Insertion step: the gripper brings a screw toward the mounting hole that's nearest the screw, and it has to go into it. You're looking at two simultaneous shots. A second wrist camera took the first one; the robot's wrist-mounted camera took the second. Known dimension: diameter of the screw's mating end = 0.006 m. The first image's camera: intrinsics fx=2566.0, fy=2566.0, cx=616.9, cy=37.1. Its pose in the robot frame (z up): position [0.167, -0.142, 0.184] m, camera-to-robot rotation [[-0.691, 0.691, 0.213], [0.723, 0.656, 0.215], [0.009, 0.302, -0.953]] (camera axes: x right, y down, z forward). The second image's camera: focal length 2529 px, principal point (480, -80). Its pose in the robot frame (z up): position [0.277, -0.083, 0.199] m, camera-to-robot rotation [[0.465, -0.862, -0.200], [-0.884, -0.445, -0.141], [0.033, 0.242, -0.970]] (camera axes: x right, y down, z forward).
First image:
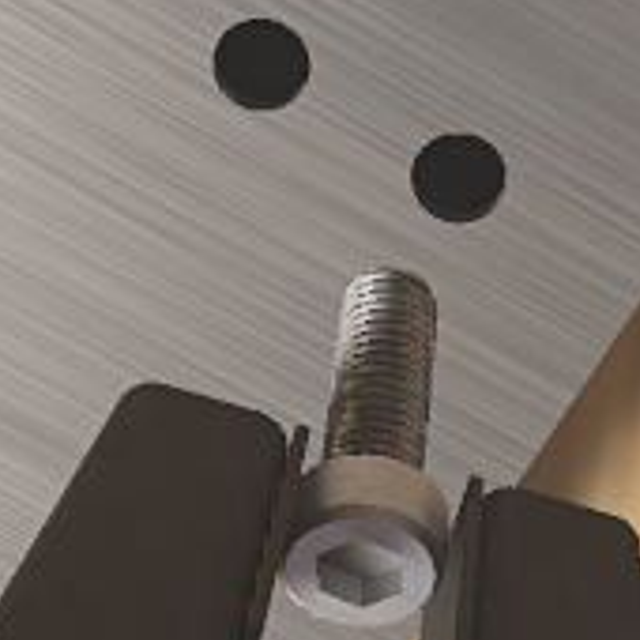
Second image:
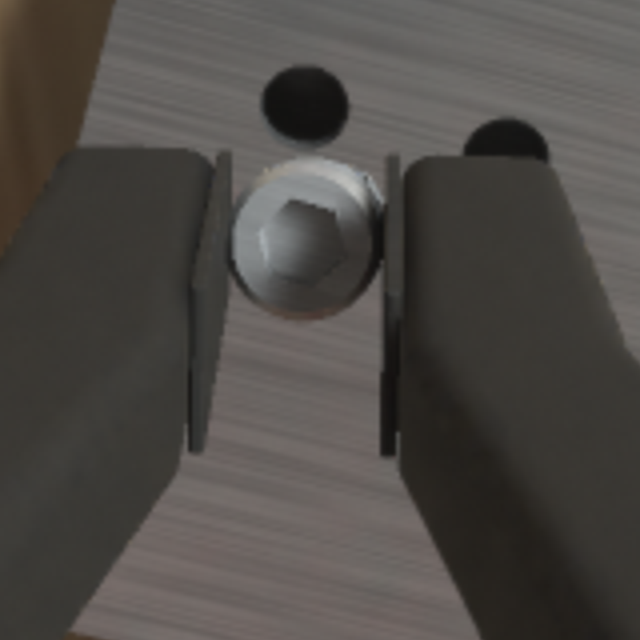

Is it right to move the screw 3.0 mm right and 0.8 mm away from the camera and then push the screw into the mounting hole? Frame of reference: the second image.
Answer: No. That move goes the wrong way. Swing the screw's rear end 5° right and 15° away from the camera, pivoting on its tip. Shift the screw 3.0 mm left and 0.8 mm away from the camera. Then push it straight in.
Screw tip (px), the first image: (391, 302)
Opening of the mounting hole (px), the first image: (459, 178)
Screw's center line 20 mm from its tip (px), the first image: (364, 531)
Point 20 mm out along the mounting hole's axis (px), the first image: (443, 291)
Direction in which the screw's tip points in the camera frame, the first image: [0.00, -0.55, 0.84]
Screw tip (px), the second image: (338, 206)
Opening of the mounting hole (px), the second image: (304, 107)
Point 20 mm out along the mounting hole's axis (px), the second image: (294, 199)
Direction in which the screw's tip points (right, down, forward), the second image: [0.04, 0.02, 1.00]
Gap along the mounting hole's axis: 22.6 mm
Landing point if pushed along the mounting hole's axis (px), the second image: (344, 101)
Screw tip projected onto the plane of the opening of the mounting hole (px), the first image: (415, 173)
